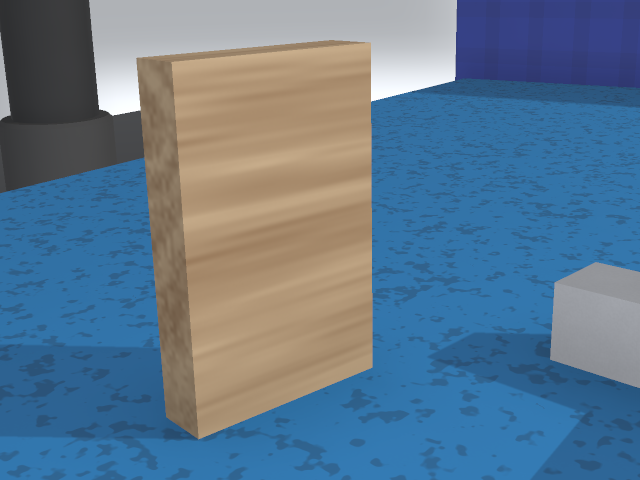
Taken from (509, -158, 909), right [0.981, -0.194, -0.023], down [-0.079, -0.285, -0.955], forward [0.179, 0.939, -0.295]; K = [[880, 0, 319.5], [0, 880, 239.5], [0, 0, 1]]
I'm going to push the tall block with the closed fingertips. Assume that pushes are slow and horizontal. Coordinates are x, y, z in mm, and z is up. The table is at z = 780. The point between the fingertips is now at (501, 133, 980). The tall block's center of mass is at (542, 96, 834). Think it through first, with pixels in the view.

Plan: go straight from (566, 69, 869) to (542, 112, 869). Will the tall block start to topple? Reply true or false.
Center of mass: (268, 230)
Path: (366, 123) to (257, 105)
The push is 89 mm up, and the edge of the base is 10 mm past the center of mass.
Tipping takes table friction over about 0.1, and most tables have more.
Answer: true
